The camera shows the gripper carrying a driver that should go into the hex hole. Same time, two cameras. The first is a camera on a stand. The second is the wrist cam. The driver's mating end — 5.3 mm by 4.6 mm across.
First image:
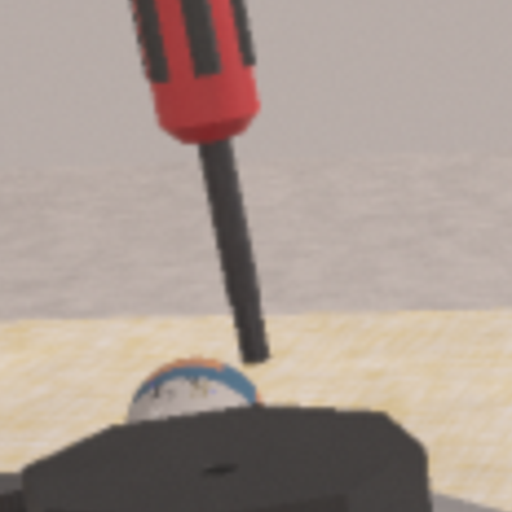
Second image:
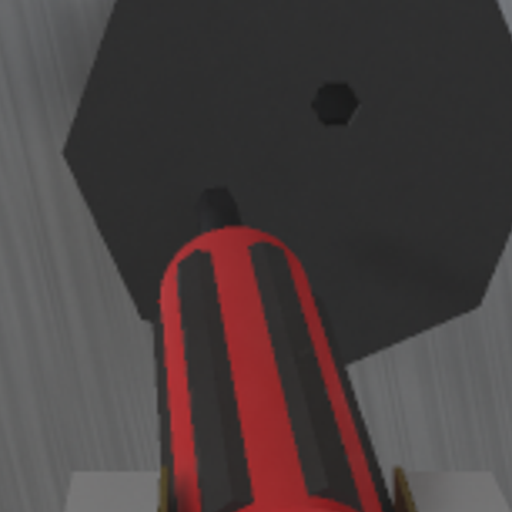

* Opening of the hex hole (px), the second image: [335, 105]
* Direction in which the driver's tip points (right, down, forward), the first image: [0.16, 0.94, 0.30]
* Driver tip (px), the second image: [215, 205]
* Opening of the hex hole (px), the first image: [218, 469]
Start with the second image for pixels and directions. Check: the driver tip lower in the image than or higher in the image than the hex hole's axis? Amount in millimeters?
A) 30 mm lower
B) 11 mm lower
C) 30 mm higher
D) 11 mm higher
B
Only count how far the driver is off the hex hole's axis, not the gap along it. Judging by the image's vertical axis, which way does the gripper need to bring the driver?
Up
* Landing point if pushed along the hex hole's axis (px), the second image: [215, 188]
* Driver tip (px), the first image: [256, 361]
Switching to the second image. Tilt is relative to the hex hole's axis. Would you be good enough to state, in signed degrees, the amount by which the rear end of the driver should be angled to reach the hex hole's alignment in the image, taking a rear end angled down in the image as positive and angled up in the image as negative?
-5°
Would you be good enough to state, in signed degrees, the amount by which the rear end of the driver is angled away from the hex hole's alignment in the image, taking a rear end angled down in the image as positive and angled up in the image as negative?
+5°
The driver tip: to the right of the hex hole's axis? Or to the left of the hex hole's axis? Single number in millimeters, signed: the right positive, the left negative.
-16
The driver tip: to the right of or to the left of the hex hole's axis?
Left
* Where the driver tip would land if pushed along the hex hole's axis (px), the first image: [264, 434]
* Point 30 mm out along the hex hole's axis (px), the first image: [195, 277]
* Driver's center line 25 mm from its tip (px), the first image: [226, 206]
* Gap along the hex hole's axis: 12 mm
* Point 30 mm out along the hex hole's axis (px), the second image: [354, 139]
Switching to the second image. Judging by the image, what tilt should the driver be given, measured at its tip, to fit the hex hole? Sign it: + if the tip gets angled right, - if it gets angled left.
2°
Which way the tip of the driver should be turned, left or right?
It should be turned to the right.
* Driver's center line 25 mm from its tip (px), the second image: [227, 262]
